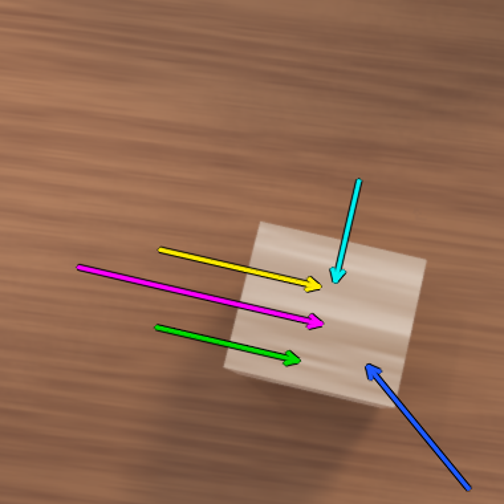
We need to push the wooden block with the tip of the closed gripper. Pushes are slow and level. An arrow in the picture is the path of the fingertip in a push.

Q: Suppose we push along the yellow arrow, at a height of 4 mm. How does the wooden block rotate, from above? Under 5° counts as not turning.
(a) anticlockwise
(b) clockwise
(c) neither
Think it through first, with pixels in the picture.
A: The push goes from [160, 249] to [318, 286].
In the picture, it goes mostly right.
The center of mass is at [325, 321]. Projected to the push's height, it's at [324, 327].
The push's line passes above the center of mass.
Pushing right, above the center of mass, turns it clockwise.
Answer: b
